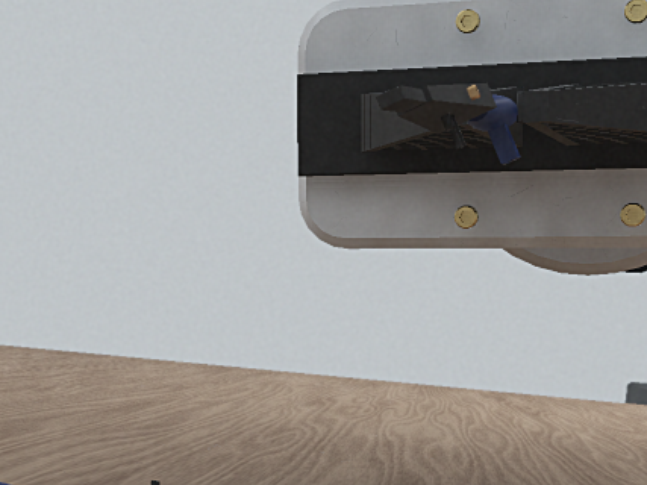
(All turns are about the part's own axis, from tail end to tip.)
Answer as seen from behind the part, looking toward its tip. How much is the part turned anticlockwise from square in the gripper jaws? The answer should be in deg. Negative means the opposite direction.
-22.7
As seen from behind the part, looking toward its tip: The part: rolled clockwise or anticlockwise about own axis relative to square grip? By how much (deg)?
Clockwise, 22.7°
